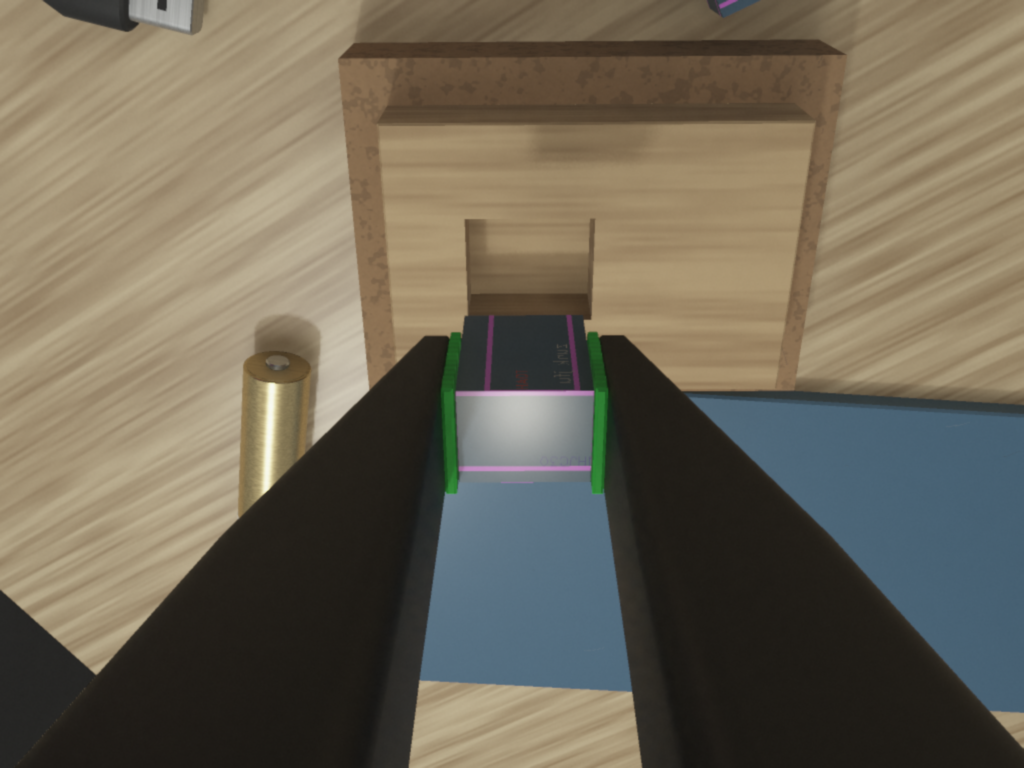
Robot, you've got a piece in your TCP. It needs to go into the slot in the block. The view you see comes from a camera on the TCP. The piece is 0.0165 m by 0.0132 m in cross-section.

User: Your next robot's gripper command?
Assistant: It's lined up and straight, so guide it straight in.
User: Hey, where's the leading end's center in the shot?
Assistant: (523, 357)
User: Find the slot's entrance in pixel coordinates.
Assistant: (529, 270)
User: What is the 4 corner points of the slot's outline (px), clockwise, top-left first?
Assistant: (464, 219), (595, 218), (591, 319), (467, 320)
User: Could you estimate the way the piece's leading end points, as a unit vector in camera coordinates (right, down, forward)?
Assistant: [0.01, -0.48, 0.88]
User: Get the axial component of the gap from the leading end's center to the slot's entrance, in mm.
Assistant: 34 mm
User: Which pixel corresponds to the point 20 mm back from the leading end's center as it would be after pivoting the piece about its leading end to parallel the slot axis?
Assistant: (524, 430)
